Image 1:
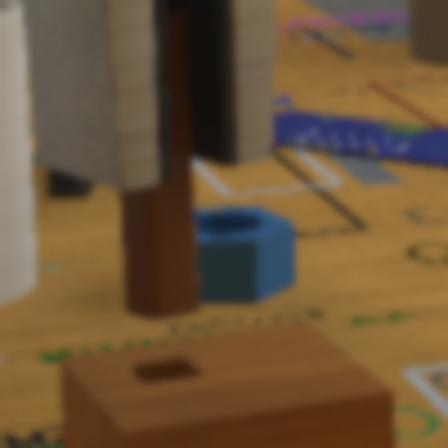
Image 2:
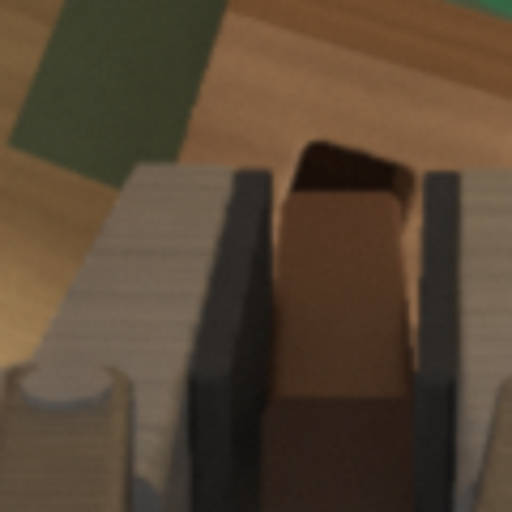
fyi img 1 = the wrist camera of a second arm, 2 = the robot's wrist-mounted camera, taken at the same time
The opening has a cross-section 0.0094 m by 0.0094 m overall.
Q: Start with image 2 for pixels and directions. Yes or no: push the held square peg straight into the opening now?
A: No. Swing the held square peg's rear end 2° left and 5° farther from the camera, pivoting on its tip. Roll it 17° clockwise, as seen from its rear end. Then slide it straight in.
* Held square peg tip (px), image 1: [162, 312]
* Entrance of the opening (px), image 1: [164, 369]
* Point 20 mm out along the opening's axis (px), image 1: [160, 246]
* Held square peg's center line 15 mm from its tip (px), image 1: [157, 217]
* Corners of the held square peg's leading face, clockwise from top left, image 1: [121, 312], [169, 303], [203, 311], [155, 321]
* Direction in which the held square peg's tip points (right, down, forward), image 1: [0.05, 0.99, 0.09]
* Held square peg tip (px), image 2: [340, 249]
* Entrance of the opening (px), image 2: [345, 207]
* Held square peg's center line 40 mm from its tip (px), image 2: [340, 434]
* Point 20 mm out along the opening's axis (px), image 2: [333, 305]
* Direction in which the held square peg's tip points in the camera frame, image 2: [-0.07, -0.20, 0.98]
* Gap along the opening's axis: 0.9 cm
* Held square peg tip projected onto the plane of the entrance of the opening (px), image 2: [345, 206]
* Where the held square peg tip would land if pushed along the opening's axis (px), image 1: [164, 369]
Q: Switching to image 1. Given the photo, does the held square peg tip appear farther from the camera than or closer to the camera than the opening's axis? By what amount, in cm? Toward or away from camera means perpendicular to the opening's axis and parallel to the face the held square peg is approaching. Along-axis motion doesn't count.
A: 0.0 cm
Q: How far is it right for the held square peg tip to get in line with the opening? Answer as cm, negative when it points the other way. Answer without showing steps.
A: 0.0
